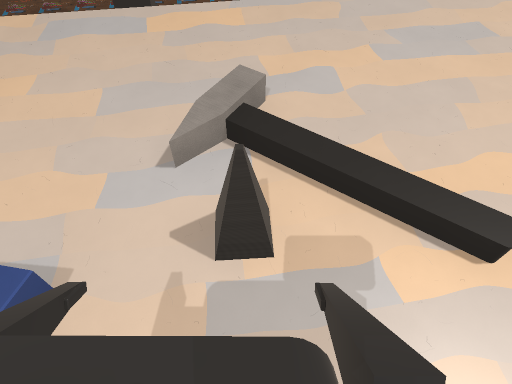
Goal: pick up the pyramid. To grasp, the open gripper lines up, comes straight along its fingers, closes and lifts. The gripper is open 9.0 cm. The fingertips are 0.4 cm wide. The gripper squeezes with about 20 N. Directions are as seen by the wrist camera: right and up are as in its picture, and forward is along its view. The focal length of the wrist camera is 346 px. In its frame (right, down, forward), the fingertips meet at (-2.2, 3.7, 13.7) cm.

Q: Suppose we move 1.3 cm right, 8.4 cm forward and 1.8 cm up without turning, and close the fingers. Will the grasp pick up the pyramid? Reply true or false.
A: false
